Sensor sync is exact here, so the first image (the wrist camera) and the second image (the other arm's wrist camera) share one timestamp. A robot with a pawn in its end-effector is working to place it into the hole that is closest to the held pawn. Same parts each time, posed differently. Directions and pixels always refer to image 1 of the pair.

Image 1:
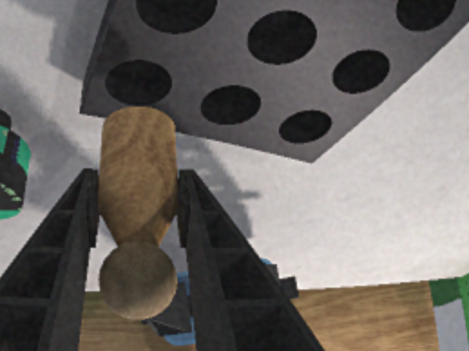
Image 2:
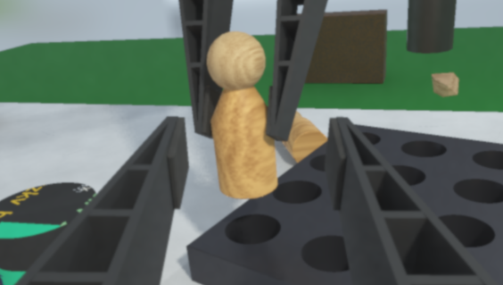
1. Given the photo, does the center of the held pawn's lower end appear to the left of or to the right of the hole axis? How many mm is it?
0.0 mm

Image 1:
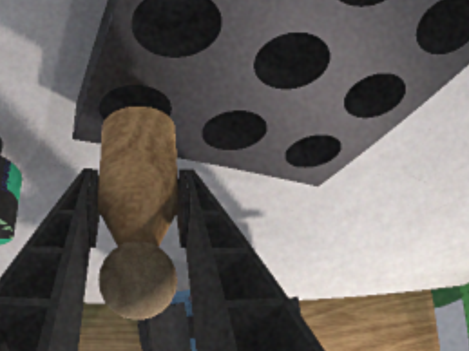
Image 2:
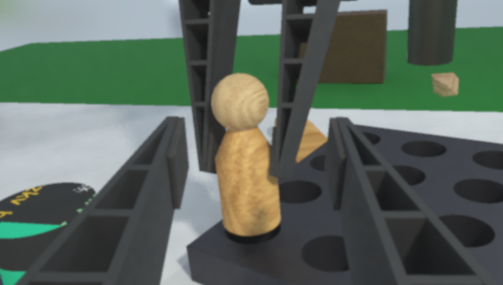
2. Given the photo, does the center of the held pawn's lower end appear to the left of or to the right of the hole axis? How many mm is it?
1.2 mm right

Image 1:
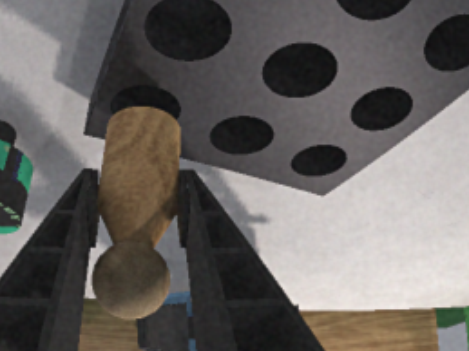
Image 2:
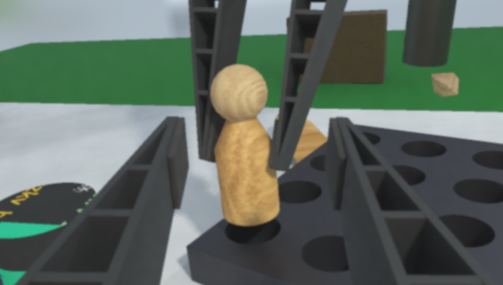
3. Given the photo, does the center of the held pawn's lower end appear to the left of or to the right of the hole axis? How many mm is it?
0.0 mm
